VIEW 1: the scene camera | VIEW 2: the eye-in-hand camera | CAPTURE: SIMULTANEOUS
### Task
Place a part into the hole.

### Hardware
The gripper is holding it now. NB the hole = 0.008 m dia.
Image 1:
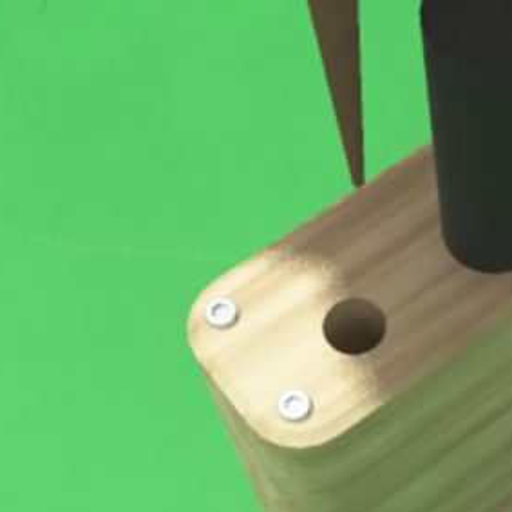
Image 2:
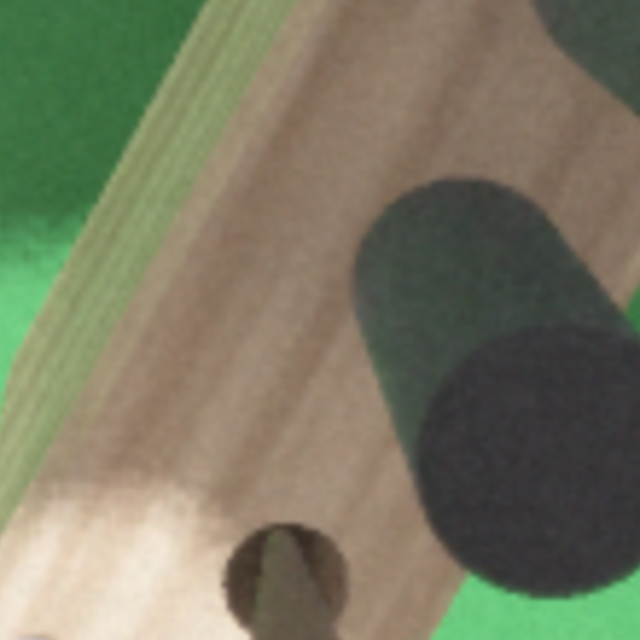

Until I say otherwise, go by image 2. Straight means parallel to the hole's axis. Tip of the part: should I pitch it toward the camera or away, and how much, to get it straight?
Toward, 4°
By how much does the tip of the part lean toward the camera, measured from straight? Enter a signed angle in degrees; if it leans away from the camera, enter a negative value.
-4°
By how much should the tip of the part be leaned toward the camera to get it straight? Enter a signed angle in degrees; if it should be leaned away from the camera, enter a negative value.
4°
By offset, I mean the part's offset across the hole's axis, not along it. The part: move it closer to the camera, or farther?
Farther
